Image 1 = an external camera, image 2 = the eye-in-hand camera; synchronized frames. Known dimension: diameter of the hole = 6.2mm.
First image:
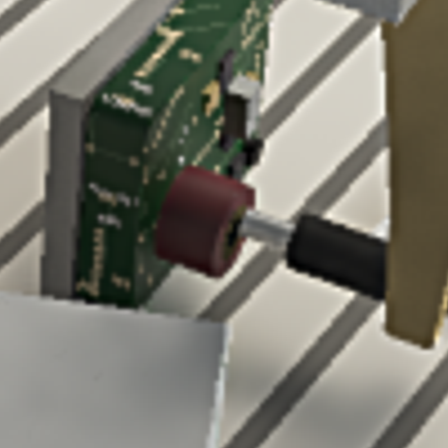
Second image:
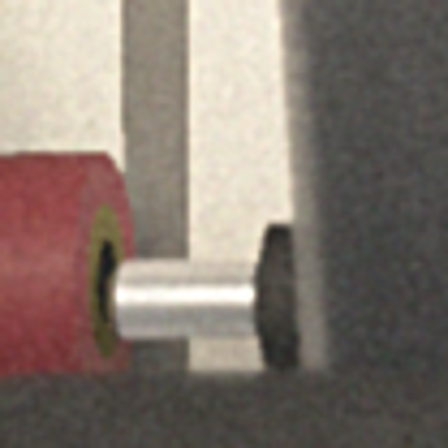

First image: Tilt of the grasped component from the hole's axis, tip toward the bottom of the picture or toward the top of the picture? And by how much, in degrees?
1° down
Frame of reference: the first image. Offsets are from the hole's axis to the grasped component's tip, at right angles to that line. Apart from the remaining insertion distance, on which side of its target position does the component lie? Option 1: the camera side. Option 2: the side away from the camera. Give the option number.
1
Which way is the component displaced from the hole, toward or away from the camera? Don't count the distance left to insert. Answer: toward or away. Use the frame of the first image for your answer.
toward
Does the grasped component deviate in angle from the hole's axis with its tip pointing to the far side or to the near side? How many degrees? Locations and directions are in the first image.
1° to the far side
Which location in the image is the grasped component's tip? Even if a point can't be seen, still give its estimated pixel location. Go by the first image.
(241, 221)
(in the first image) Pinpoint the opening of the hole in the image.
(234, 232)
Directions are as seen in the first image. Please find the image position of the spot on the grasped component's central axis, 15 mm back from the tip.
(317, 247)
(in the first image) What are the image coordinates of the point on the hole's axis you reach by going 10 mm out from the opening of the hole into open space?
(283, 251)
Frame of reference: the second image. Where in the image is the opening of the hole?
(106, 281)
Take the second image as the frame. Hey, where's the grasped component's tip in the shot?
(113, 300)
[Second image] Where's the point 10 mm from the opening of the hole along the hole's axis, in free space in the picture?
(246, 279)
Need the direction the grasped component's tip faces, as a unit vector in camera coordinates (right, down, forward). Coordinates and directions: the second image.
[-1.00, 0.01, 0.00]
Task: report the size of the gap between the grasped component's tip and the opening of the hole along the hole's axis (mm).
1.2
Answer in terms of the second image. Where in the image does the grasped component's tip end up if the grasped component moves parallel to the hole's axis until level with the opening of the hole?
(96, 300)
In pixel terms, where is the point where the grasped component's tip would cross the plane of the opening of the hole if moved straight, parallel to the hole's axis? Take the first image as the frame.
(235, 219)
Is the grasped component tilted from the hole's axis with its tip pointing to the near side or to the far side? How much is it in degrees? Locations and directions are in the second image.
1° to the far side
